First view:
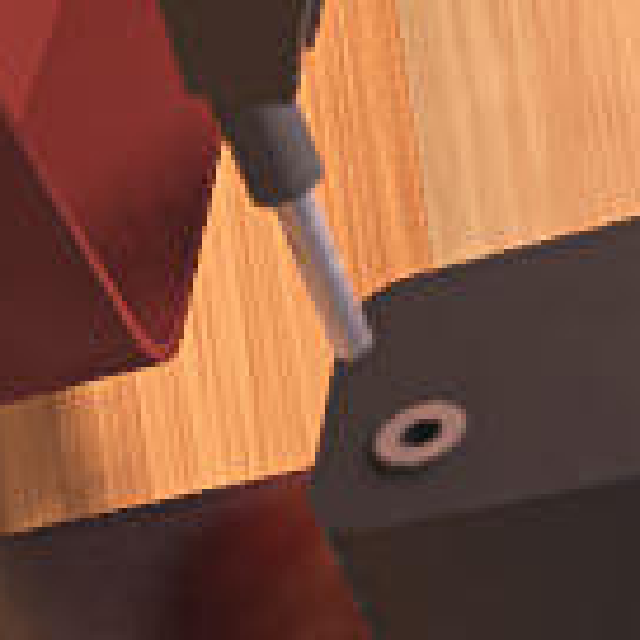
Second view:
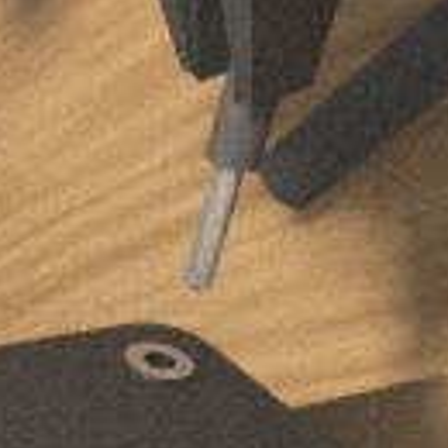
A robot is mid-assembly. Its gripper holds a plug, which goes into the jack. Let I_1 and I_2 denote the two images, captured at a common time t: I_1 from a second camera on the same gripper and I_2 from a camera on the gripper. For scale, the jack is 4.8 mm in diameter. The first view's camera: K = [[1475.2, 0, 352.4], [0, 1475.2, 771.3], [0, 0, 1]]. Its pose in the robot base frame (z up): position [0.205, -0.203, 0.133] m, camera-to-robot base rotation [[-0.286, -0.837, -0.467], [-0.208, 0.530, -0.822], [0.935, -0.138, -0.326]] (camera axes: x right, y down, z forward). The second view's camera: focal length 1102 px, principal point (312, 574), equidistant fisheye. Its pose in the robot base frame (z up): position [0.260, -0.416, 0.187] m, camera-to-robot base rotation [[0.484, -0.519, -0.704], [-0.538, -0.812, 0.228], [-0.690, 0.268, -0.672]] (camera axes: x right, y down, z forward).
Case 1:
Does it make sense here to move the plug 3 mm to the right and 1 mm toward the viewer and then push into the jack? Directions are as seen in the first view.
Yes. It's already straight, so go ahead.
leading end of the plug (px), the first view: (355, 350)
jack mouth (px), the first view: (420, 433)
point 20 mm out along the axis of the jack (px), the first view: (355, 264)
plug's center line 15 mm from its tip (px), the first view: (299, 214)
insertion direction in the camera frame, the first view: [0.34, 0.62, 0.71]
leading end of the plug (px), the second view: (197, 286)
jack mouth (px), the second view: (159, 360)
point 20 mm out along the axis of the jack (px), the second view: (194, 227)
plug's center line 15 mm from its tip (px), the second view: (225, 183)
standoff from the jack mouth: 11 mm
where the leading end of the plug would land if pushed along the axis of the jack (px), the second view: (177, 357)
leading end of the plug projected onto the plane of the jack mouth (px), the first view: (391, 439)
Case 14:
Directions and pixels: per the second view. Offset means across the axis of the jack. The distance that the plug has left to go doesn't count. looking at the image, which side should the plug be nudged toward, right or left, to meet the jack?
left
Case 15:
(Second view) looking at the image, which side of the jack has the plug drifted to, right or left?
right
